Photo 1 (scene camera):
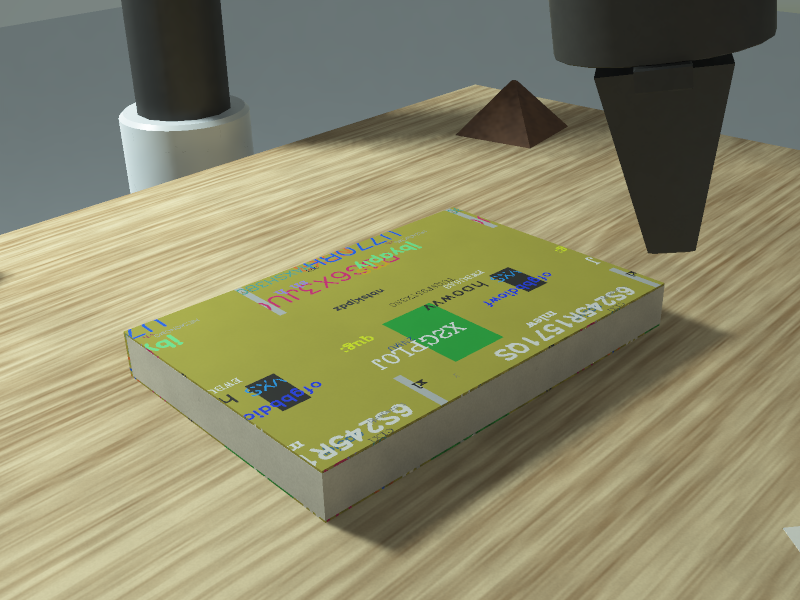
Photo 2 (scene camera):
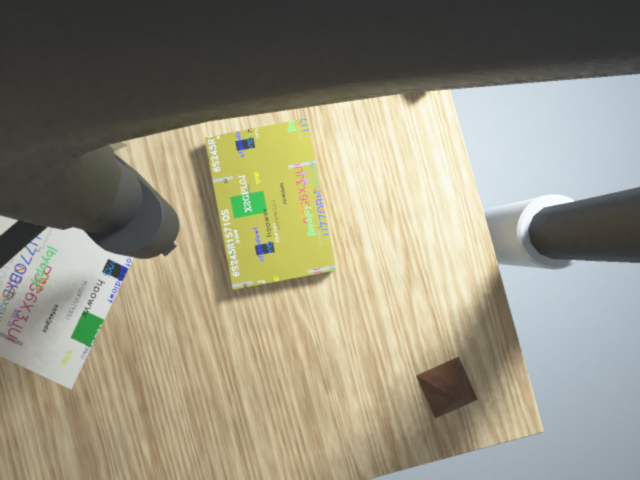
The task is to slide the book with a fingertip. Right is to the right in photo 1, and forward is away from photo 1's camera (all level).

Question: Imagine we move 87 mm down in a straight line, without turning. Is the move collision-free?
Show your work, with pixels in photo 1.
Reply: Path of the gripper's tip: [671, 246] to [644, 477]
Height above the table: 81 mm to -6 mm
After 81 mm, a finger hits the table at [627, 464].
Answer: No.
